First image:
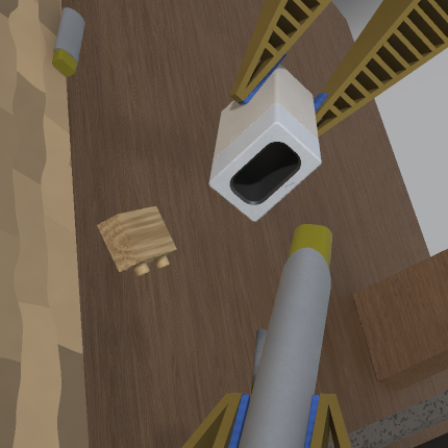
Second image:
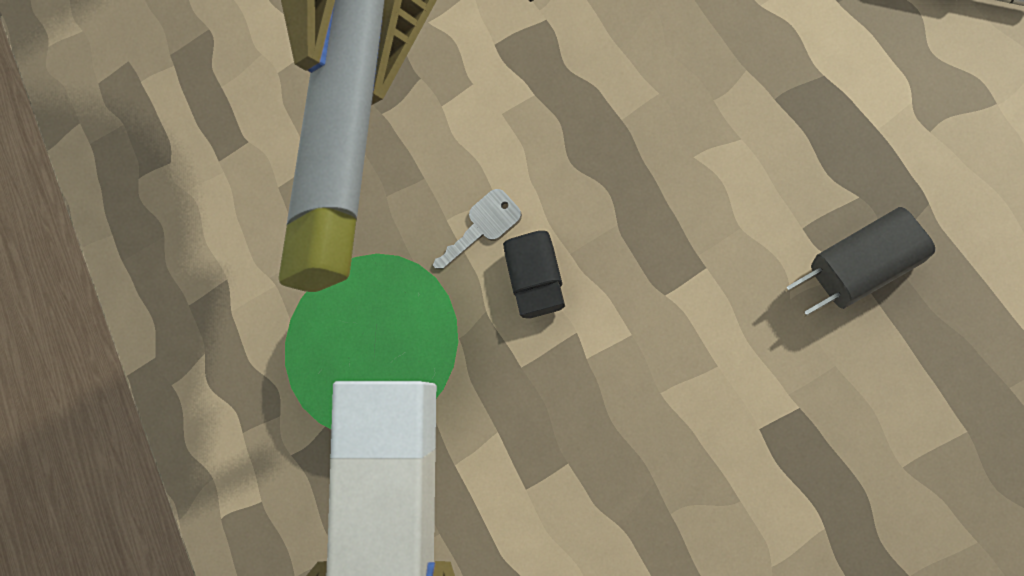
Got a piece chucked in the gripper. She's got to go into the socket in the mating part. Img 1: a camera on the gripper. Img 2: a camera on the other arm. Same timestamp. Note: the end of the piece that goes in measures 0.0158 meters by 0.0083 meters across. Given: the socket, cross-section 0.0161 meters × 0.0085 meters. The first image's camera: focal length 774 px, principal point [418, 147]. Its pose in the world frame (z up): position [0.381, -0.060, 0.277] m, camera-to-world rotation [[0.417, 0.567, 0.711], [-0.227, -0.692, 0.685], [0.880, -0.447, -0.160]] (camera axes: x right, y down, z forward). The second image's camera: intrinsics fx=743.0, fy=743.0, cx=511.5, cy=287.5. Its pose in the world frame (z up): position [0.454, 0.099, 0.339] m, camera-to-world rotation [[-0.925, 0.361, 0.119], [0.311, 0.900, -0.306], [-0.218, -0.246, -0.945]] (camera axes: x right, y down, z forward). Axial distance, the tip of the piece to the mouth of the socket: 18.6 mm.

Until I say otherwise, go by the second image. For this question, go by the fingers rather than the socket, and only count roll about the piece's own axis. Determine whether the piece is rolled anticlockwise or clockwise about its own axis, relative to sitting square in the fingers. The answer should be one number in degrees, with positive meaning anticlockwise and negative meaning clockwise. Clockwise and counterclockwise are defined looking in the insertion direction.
-7

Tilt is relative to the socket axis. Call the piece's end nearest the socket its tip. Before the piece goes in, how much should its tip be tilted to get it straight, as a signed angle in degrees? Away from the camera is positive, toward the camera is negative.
+9°

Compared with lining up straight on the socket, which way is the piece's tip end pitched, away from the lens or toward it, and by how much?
Toward the lens, 9°

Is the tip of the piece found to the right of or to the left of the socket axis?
left

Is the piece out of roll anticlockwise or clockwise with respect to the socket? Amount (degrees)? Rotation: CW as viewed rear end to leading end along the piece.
42 deg anticlockwise

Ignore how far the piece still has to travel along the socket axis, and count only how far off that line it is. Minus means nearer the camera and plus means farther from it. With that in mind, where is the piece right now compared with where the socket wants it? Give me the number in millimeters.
+3 mm

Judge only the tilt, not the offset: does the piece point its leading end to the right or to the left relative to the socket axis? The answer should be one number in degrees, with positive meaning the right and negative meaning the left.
-5

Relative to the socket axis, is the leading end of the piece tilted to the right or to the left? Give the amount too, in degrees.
5 deg left

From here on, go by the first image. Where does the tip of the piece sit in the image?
[312, 252]

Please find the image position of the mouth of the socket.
[265, 173]

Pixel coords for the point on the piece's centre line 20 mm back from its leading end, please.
[299, 314]

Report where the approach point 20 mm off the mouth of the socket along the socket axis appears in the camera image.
[264, 215]

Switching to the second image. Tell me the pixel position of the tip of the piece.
[312, 280]

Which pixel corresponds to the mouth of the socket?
[388, 382]

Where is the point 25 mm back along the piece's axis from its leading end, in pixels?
[330, 158]

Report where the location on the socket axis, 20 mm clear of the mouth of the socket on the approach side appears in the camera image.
[391, 272]

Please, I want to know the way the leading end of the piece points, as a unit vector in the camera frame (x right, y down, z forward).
[-0.05, 0.95, -0.31]

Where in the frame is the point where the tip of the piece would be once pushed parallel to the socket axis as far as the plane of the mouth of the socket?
[309, 382]

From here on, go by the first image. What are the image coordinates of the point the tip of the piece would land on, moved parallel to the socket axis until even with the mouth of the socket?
[308, 212]
